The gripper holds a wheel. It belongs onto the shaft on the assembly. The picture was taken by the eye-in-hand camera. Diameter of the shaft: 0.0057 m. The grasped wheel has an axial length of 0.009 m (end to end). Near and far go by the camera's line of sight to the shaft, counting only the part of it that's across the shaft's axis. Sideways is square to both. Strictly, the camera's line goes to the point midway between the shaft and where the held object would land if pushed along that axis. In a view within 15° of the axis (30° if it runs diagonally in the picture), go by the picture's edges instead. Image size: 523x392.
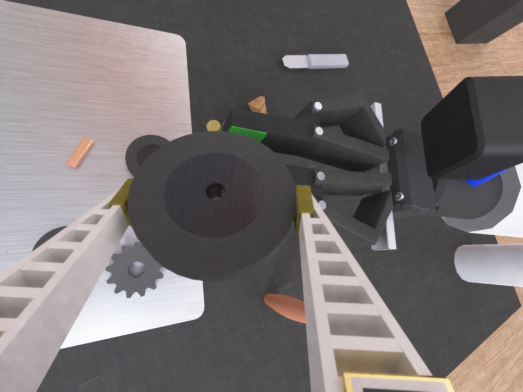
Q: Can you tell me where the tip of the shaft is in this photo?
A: (213, 126)
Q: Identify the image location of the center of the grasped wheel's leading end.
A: (216, 204)
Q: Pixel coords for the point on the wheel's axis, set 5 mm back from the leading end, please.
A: (216, 197)
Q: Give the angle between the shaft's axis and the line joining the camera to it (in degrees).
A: 31 degrees
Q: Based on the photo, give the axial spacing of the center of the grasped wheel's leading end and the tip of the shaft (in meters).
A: 0.0088 m
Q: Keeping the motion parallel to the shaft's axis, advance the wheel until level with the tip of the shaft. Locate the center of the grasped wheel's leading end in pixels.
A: (220, 209)
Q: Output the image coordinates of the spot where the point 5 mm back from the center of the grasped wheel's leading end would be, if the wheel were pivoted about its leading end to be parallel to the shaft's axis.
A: (214, 201)
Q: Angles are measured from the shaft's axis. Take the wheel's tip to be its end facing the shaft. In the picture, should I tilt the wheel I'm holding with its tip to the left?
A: No
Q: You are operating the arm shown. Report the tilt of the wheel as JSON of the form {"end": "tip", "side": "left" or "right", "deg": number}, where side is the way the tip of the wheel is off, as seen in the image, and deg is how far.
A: {"end": "tip", "side": "left", "deg": 13}
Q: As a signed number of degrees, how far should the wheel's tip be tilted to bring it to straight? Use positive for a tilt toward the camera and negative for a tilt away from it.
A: -12°
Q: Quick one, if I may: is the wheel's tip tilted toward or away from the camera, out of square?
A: Toward
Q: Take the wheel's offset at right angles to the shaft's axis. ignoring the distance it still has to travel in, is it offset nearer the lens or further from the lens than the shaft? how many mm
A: nearer the lens, 34.2 mm
